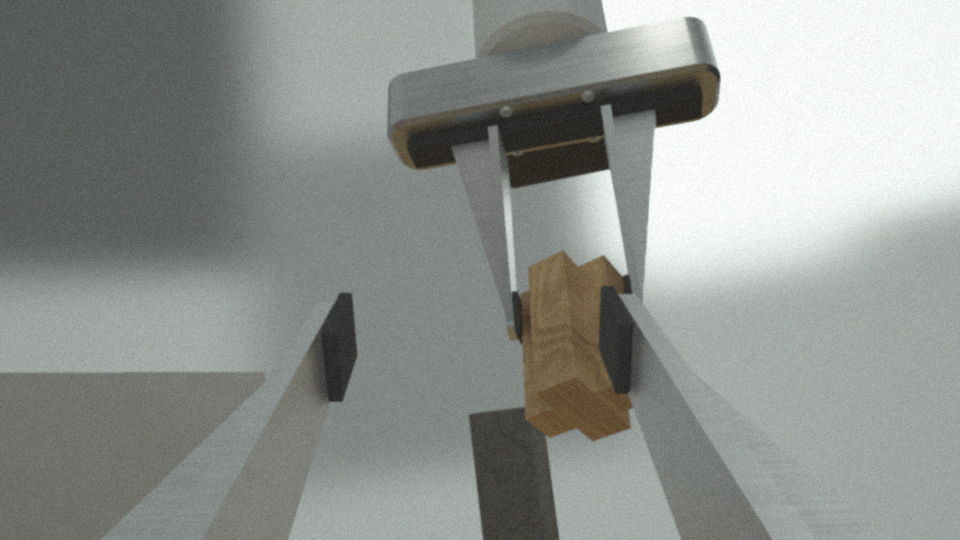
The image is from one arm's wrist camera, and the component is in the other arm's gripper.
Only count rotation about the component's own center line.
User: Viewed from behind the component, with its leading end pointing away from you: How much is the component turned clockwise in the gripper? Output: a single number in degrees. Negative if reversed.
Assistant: +23
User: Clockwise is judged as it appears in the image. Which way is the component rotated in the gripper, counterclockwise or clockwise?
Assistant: counterclockwise
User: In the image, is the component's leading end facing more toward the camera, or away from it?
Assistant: toward
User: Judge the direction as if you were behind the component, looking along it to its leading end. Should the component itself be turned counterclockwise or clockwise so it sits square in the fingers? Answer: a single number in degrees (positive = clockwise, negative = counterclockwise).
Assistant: -23
